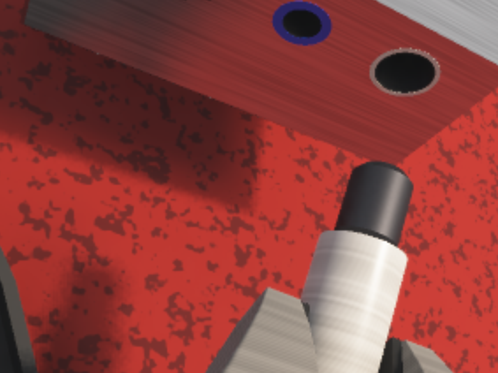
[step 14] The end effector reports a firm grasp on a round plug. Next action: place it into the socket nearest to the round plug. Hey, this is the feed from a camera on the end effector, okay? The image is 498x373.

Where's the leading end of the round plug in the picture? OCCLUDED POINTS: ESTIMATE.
(384, 171)

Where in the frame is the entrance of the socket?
(404, 73)

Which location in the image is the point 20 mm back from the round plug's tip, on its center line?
(353, 283)

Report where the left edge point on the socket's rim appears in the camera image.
(374, 73)

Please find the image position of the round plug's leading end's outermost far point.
(385, 181)

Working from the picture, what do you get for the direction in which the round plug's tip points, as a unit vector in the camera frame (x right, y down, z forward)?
[0.26, -0.92, 0.28]

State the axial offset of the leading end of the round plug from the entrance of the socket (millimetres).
23.4

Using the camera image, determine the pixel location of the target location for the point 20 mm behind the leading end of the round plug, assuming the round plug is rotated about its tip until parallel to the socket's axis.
(381, 282)

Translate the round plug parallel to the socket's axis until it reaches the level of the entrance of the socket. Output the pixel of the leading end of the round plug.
(388, 62)

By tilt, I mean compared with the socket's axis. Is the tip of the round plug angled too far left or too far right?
Too far right

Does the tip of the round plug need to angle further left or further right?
Further left

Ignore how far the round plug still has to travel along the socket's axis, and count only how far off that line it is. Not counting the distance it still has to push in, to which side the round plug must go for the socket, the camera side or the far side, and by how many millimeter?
To the far side, 3.0 mm.

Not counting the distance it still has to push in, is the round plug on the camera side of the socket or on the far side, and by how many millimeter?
On the camera side, 3.0 mm.

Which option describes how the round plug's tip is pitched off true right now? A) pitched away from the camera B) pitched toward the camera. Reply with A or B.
B
